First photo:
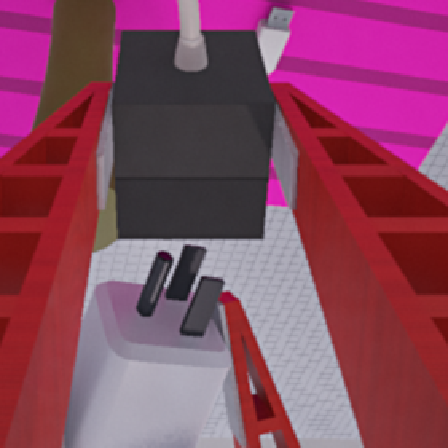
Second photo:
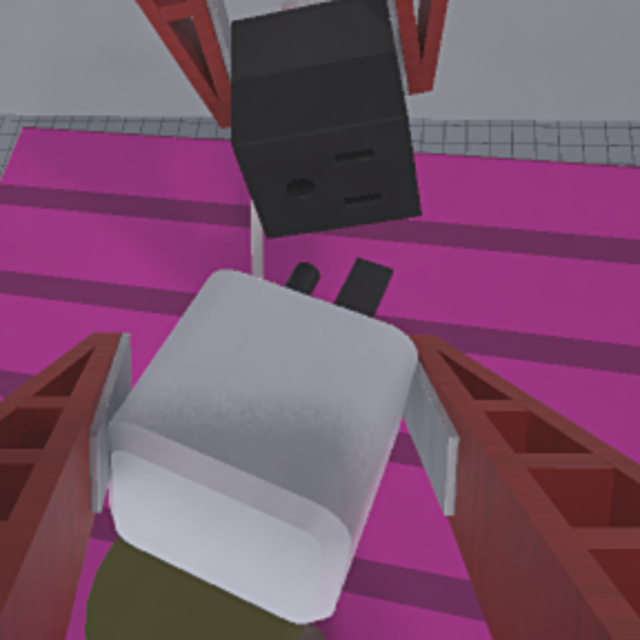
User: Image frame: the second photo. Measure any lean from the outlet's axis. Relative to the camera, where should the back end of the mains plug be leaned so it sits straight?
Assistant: Away from the camera

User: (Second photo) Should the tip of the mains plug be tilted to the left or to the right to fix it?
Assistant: The tip should be tilted to the left.

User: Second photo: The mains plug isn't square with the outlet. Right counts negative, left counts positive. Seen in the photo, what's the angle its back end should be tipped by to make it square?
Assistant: -22.1°

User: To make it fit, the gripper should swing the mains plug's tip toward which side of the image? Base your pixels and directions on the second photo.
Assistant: Left

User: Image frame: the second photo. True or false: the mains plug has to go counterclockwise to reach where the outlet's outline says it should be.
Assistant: True.

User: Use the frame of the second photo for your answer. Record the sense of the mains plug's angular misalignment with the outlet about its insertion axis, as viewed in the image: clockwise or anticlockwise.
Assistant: clockwise
